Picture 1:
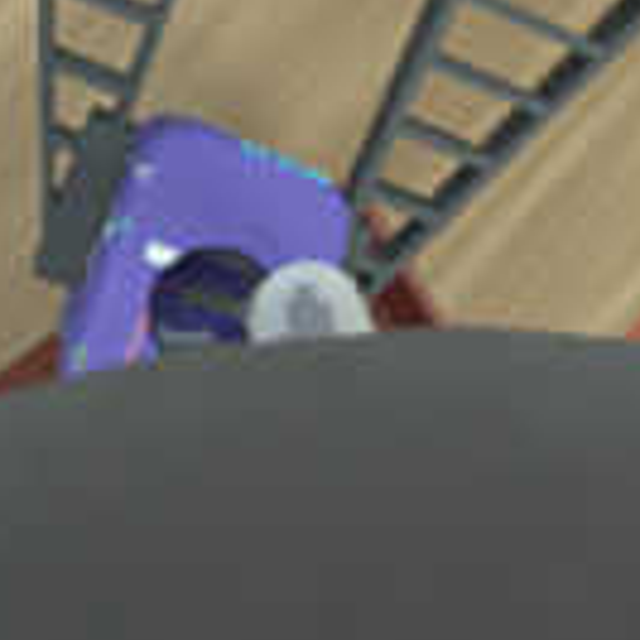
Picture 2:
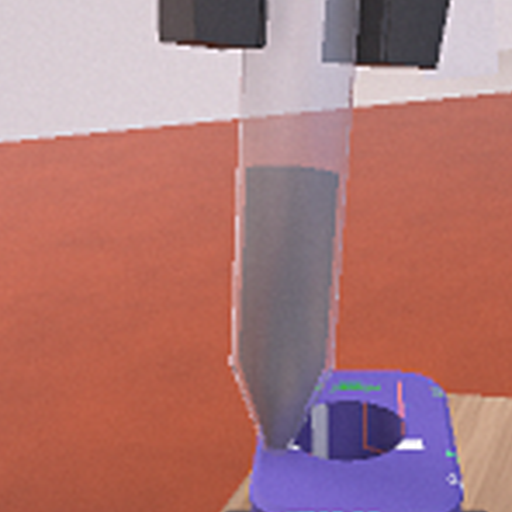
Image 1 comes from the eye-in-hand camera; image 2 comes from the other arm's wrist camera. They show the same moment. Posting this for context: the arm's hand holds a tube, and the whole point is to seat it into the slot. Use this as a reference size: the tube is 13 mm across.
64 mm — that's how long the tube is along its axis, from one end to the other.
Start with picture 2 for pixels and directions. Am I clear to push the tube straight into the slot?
Not yet. Tilt the tube's rear end 5° left and 7° toward the camera, pivoting on its tip. Shift the tube 9 mm right and 6 mm away from the camera. Then slide it straight in.
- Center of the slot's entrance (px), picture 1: (213, 312)
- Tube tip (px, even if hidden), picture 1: (302, 292)
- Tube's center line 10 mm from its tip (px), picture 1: (307, 314)
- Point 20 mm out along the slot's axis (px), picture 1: (234, 346)
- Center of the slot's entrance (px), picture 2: (347, 429)
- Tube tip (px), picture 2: (277, 450)
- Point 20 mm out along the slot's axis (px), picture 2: (347, 292)
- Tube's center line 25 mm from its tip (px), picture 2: (287, 262)
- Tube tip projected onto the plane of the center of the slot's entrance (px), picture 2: (277, 452)
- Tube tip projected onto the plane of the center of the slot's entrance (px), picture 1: (301, 291)
